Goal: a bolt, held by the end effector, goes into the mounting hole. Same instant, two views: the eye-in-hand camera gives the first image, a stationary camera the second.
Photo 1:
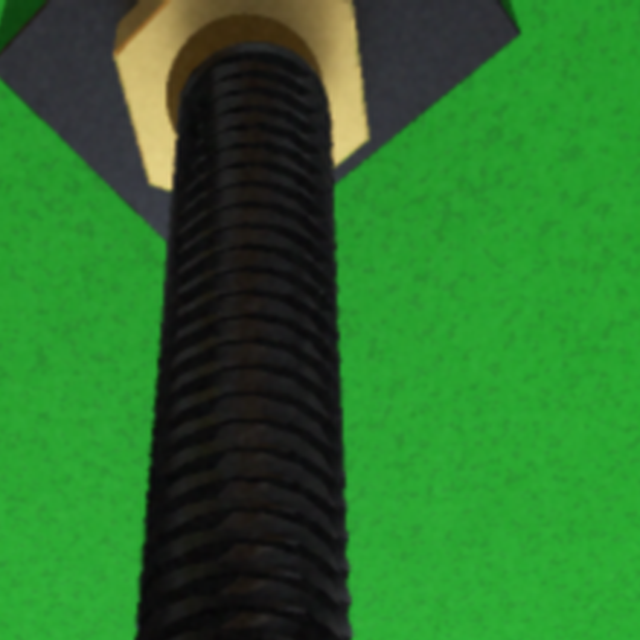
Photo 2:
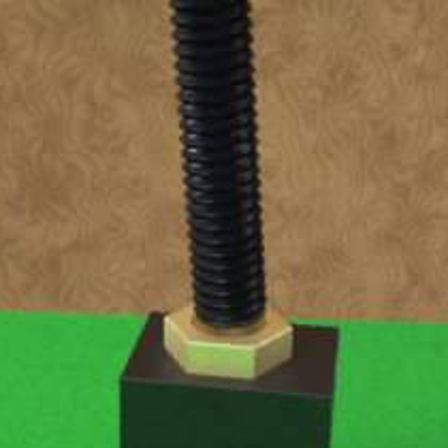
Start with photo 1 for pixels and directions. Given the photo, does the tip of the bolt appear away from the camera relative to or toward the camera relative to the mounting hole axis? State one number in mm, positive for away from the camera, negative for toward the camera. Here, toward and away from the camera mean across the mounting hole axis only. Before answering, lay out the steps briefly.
Photo 1: tip at [255, 113], mounting hole at [244, 99]
Photo 2: tip at [230, 313], mounting hole at [228, 321]
Let g be the gap along the axis, d the offset away from photo 1's camera, and s the offset to the right in photo 1
s ≈ 1.3 mm
In photo 1 it looks 1.7 mm out along the axis: 0.41 g + 0.91 d - 0.01 s = 1.7
In photo 2 it looks 2.2 mm out along the axis: 0.91 g - 0.28 d - 0.29 s = 2.2
Solving: g = 3.0 mm, d = 0.5 mm
Final answer: 0.5

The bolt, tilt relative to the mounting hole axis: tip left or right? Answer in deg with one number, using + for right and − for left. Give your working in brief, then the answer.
Tip at [255, 113]
50 mm back along its center line: [248, 387]
If it were straight, that would be at [260, 347]
The difference has a component of 13.2 px left
At about 9.73 px/mm, that's 13.2 / 9.73 = 1.4 mm
Its back end leans asin(1.4 / 50) = 2° that way, so its tip points right
Final answer: 2

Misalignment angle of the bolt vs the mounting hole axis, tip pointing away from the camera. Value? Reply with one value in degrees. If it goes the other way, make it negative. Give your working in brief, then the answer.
Tip at [255, 113]
50 mm back along its center line: [248, 387]
If it were straight, that would be at [260, 347]
The difference has a component of 41.4 px away from the camera
At about 8.2 px/mm, that's 41.4 / 8.2 = 5.0 mm
Its back end leans asin(5.0 / 50) = 6° that way, so its tip points toward the camera
Final answer: -6
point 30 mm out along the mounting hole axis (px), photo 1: [246, 222]
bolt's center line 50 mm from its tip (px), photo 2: [218, 130]
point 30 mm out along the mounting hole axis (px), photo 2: [232, 214]
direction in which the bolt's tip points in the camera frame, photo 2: [0.03, 0.85, 0.53]
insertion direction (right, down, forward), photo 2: [-0.06, 0.87, 0.48]
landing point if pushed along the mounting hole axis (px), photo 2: [230, 323]
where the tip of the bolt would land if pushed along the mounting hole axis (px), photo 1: [254, 102]

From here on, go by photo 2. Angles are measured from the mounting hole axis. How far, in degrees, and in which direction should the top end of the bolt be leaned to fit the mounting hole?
5° to the right
